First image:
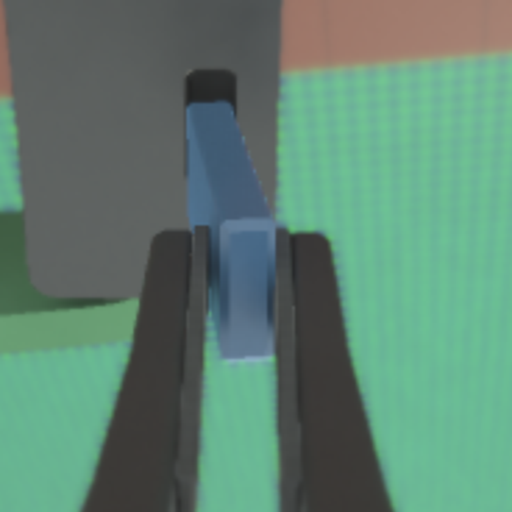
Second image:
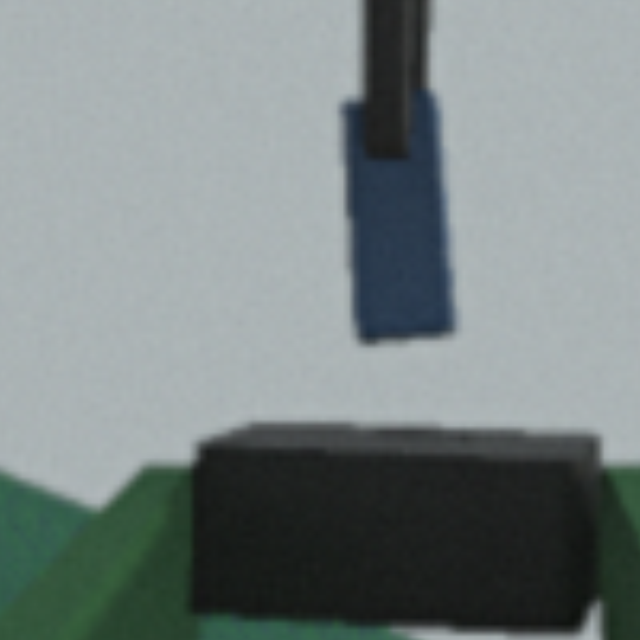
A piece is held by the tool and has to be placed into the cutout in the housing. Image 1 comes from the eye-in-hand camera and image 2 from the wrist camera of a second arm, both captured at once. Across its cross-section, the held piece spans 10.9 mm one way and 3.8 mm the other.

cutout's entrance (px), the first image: (210, 129)
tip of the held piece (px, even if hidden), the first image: (208, 161)
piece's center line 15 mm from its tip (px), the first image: (228, 228)
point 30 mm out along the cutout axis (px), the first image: (200, 306)
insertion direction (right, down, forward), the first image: [0.03, -0.55, 0.83]
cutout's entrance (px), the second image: (419, 432)
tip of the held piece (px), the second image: (406, 339)
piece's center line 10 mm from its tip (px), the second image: (400, 247)
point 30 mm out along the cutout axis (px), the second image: (425, 150)
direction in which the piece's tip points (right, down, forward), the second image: [0.08, 0.95, -0.30]
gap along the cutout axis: 10 mm
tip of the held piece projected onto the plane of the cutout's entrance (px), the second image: (404, 431)
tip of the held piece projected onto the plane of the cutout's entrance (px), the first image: (211, 113)
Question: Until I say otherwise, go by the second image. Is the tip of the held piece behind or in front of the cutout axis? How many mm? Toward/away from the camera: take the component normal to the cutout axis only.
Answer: 0 mm
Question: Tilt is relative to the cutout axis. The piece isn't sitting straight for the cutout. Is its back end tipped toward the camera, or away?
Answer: Away
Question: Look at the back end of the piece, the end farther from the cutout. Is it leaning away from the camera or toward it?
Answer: Away
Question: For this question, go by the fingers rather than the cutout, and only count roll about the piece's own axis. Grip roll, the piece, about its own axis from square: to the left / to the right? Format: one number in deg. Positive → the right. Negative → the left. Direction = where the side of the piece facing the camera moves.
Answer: 0
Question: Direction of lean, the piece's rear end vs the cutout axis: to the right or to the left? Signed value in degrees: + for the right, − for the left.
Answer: -5
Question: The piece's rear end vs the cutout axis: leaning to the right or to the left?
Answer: left
